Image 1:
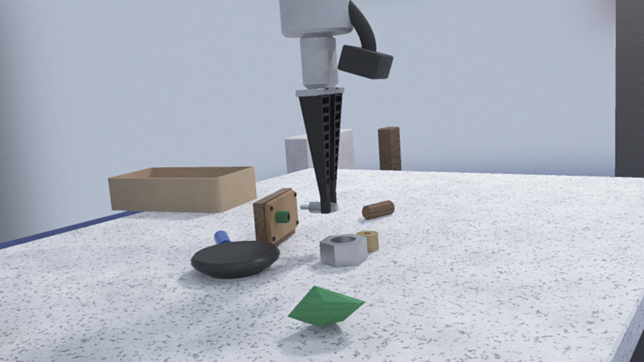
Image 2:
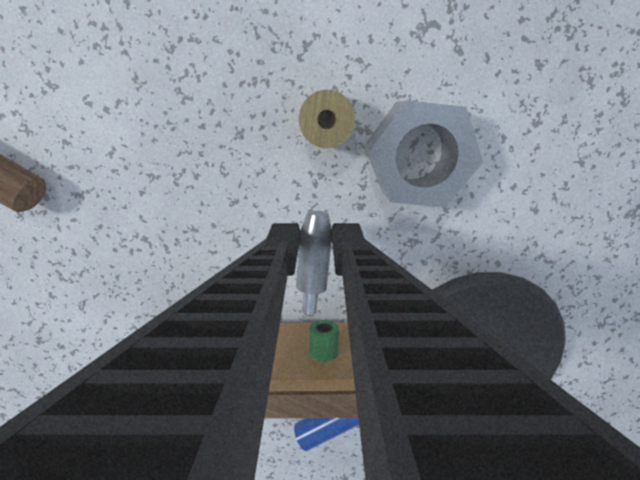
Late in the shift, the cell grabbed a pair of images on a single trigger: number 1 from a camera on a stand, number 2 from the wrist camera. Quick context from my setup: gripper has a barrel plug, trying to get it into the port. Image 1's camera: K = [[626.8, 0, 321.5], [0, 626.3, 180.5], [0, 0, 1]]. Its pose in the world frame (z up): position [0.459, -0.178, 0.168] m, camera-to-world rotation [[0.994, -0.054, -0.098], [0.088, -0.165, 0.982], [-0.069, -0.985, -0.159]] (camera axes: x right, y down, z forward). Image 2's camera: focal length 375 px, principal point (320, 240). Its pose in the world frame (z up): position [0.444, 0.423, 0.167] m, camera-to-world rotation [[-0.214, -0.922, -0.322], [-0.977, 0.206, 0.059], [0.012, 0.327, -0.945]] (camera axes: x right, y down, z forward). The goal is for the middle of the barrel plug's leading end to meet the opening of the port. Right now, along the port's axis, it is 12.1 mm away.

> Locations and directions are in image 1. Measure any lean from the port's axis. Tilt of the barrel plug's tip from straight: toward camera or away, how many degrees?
Away, 5°
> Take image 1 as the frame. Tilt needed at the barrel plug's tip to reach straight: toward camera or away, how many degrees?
Toward, 5°
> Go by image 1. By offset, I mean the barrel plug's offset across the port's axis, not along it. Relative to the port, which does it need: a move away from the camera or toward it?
toward
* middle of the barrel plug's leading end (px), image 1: (300, 207)
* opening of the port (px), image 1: (288, 217)
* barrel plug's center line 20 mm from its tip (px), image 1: (318, 207)
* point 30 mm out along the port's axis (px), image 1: (316, 217)
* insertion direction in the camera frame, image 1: [-0.95, 0.02, 0.31]
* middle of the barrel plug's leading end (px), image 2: (308, 313)
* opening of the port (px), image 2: (324, 327)
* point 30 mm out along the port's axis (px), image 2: (324, 260)
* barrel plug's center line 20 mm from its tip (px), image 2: (313, 264)
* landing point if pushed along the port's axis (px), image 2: (309, 340)
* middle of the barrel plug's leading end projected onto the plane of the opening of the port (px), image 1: (289, 207)
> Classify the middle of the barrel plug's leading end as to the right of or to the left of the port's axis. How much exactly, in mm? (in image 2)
5.9 mm left
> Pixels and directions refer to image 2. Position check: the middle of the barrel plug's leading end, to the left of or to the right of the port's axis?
left
